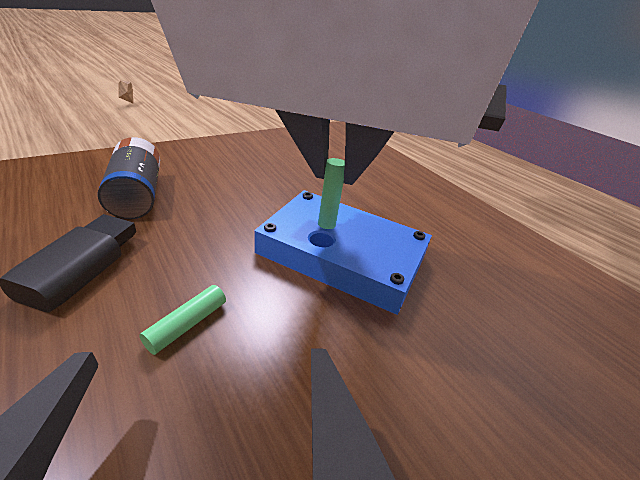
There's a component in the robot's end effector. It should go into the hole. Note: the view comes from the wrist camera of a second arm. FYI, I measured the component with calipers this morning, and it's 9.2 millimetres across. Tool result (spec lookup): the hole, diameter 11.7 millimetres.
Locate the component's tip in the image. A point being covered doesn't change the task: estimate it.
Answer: [326, 224]
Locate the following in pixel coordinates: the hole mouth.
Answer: [321, 238]
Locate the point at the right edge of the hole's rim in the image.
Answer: [333, 240]
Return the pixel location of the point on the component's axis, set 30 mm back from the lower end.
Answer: [335, 167]
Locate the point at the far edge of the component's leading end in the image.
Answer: [327, 219]
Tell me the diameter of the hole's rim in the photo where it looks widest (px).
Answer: 24 px
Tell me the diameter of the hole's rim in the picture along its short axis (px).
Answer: 14 px
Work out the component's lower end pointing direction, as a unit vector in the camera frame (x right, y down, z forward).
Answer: [-0.13, 0.83, 0.54]
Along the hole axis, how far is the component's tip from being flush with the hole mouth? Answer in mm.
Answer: 2 mm
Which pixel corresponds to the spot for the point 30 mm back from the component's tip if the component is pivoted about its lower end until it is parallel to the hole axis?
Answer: [334, 169]
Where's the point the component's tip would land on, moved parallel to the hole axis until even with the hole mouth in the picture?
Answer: [326, 228]
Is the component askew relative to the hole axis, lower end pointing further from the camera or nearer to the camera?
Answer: nearer
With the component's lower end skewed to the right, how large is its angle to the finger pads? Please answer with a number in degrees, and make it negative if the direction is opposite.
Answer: -1
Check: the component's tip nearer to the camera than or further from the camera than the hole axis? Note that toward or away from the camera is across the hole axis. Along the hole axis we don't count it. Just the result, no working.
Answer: further
